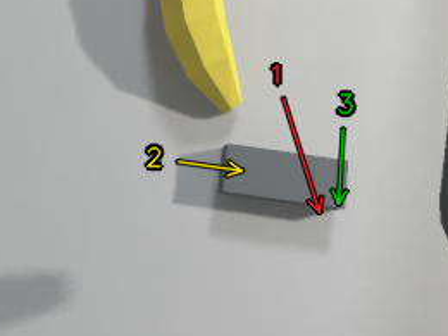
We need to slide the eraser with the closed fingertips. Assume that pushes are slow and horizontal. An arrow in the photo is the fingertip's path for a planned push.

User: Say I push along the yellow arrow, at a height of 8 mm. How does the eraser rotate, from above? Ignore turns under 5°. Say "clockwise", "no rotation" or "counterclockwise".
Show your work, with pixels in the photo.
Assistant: The push goes from [177, 161] to [241, 170].
In the photo, it goes mostly right.
The center of mass is at [281, 177].
The push's line passes through the center of mass.
Pushing right, through the center of mass, slides it with almost no turn.
Answer: no rotation
